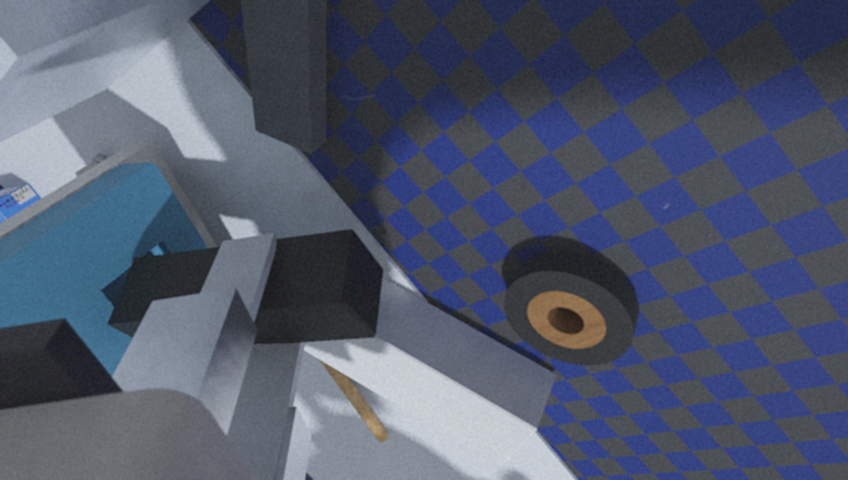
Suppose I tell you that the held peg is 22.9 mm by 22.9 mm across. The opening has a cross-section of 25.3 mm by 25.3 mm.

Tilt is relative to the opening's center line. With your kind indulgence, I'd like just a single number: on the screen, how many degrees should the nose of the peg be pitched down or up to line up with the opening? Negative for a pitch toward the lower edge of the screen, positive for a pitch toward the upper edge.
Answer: +12°
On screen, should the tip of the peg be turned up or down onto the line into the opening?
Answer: up
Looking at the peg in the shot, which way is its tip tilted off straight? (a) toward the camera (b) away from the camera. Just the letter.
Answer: a
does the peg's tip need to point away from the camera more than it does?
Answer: yes
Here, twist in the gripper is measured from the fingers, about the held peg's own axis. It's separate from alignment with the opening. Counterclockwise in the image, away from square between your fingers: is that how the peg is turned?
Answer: Yes
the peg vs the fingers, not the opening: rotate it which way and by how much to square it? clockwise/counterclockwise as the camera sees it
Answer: clockwise, 20°
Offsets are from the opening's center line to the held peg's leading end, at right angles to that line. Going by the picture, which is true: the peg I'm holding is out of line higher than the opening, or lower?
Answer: lower
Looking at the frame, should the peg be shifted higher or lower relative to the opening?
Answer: Higher
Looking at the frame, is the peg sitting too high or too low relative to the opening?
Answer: Too low
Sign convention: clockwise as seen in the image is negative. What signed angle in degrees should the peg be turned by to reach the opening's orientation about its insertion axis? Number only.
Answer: -21
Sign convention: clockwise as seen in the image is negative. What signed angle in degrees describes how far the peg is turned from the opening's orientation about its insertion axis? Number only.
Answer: 21
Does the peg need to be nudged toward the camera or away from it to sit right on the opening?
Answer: Away from it
